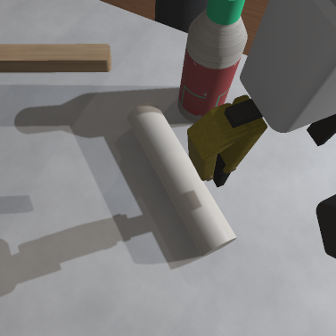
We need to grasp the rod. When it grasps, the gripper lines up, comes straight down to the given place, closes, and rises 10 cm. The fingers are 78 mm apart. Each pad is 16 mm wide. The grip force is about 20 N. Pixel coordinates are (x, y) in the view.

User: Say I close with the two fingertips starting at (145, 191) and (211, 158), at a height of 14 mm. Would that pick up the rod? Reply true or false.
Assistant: true
